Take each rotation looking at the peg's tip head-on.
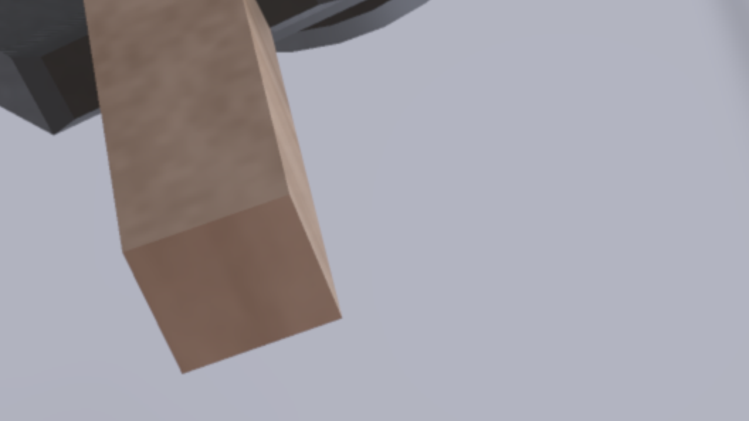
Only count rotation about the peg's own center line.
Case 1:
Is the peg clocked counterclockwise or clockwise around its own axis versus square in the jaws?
clockwise
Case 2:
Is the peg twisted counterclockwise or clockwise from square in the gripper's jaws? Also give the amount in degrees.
7° clockwise
